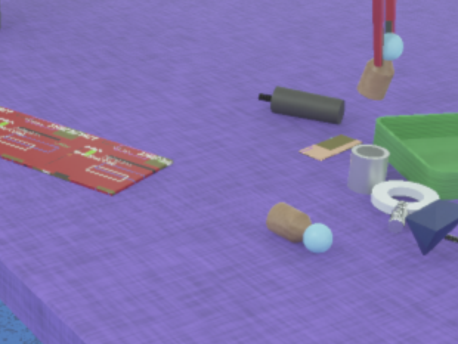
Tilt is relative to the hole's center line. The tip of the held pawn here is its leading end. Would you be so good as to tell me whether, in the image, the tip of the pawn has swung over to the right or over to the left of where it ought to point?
It has swung 14° over to the left.

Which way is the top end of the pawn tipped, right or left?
It's tipped right.

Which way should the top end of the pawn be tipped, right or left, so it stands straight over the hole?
It should be tipped left.

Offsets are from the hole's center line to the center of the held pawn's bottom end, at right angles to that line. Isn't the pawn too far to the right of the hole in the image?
No

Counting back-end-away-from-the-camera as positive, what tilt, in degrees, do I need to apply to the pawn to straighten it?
6 degrees

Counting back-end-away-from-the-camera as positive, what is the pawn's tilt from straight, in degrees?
-6 degrees
